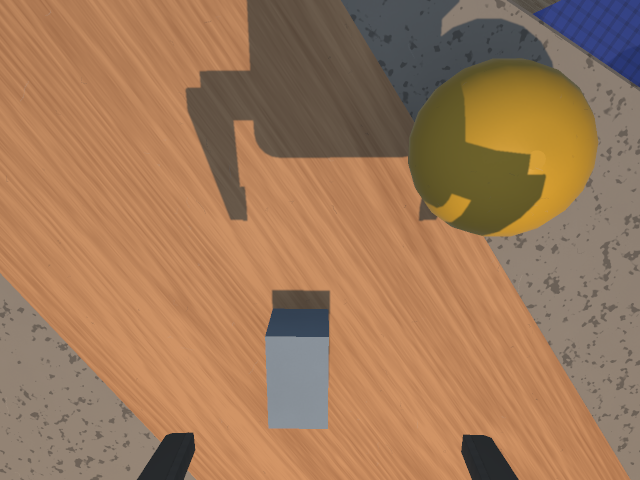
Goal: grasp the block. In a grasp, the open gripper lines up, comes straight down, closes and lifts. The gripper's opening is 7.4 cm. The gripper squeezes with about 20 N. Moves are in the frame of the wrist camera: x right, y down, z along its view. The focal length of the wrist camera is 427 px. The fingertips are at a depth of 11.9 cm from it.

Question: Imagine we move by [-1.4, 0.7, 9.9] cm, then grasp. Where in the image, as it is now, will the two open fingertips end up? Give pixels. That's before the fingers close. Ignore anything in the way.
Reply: [224, 363] and [369, 364]

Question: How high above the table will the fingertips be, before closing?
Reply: 0.9 cm

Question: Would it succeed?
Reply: Yes.

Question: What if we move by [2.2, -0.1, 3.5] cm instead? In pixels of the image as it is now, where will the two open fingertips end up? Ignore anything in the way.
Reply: [284, 391] and [490, 392]

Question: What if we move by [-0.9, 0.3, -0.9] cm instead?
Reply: [148, 467] and [436, 470]
